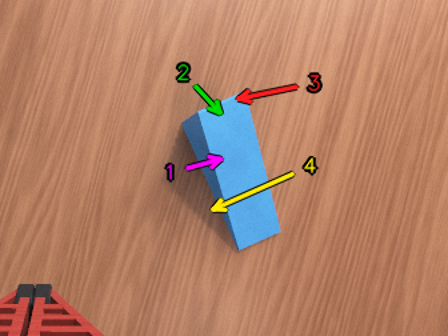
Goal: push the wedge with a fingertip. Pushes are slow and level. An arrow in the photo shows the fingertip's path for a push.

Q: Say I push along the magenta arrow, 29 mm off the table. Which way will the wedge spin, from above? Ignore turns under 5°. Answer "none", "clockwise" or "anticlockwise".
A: none
